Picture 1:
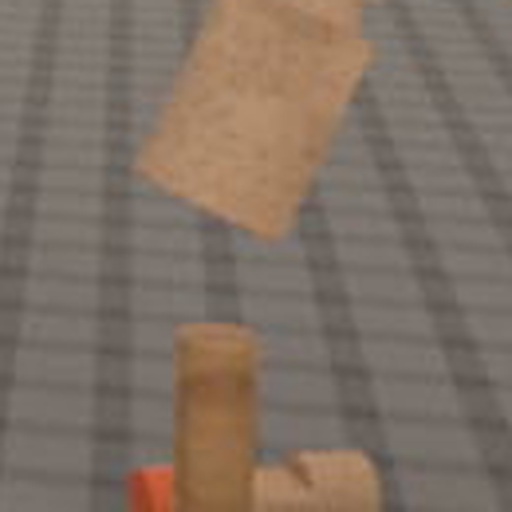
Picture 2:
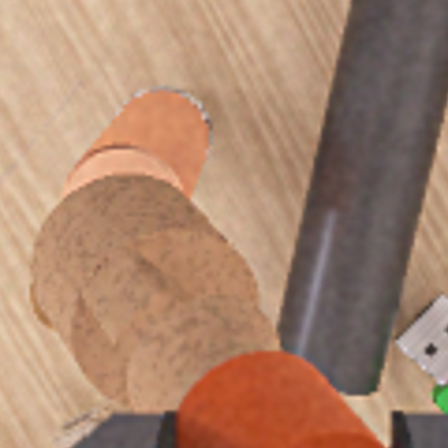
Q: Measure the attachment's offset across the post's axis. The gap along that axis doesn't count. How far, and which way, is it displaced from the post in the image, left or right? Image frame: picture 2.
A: 6.2 mm right

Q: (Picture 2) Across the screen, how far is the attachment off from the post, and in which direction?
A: 6.2 mm to the right

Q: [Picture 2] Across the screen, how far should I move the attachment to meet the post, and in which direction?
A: 6.2 mm to the left

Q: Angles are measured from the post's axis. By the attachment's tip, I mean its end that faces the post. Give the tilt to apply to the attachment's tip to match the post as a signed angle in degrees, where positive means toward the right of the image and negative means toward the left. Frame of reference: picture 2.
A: +22.3°

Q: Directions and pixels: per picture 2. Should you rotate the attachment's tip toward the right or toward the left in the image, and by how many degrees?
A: Toward the right, 22.3°

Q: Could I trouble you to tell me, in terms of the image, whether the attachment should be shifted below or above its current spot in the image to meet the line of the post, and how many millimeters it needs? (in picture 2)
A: Below, 6.2 mm

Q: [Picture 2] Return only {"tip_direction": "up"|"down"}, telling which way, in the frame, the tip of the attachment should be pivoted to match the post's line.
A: {"tip_direction": "down"}

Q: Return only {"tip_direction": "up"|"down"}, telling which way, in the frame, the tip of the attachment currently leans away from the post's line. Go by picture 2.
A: {"tip_direction": "up"}

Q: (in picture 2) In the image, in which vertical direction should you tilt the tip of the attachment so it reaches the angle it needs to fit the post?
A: Down
